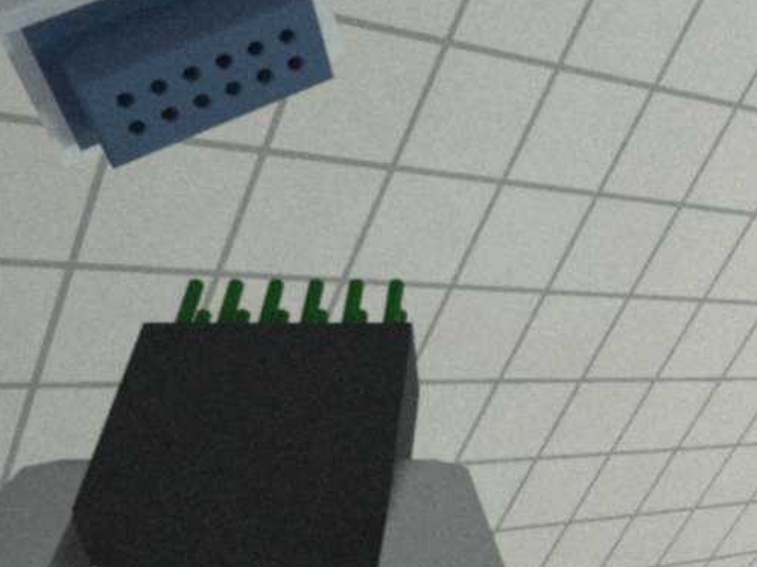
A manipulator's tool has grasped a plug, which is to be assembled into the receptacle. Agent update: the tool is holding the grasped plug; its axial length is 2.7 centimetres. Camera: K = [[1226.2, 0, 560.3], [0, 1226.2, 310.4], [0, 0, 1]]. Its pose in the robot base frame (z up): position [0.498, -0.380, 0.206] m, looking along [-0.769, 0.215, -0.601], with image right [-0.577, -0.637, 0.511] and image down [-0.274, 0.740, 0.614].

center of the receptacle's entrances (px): (212, 82)
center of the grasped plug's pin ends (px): (299, 299)
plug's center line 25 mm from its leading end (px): (244, 523)
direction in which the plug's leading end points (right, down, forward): [0.00, -0.66, 0.75]
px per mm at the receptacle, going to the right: 9.8
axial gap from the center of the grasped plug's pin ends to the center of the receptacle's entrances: 30.8 mm
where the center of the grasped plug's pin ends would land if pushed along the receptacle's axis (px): (185, 118)
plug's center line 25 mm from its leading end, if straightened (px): (424, 499)
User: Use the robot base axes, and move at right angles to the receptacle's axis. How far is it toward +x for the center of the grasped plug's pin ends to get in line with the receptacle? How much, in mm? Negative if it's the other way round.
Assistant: 0.0
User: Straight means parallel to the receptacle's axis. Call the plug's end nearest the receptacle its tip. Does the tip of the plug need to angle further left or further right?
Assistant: Further left
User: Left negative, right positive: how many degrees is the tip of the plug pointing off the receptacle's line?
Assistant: 28°
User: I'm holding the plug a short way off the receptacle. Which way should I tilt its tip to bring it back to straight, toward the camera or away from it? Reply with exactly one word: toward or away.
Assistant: toward
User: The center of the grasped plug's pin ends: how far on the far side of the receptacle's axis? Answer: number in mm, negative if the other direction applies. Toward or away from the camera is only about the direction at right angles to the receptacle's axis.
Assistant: 2.1
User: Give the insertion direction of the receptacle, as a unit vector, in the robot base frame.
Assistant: [0.00, 0.00, -1.00]
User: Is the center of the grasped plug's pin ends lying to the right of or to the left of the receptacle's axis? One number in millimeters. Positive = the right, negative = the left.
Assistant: -4.3
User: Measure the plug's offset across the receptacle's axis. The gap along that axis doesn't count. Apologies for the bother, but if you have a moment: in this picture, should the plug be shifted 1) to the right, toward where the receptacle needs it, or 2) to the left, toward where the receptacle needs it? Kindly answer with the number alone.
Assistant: 1
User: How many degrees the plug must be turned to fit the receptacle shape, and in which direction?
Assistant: 7° counterclockwise
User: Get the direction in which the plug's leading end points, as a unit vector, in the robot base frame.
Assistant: [-0.40, -0.33, -0.86]
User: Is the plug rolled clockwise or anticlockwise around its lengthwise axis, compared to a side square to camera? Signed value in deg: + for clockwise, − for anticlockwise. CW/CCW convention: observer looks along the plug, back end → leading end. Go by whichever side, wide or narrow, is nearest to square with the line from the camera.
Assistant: -18
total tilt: 31°
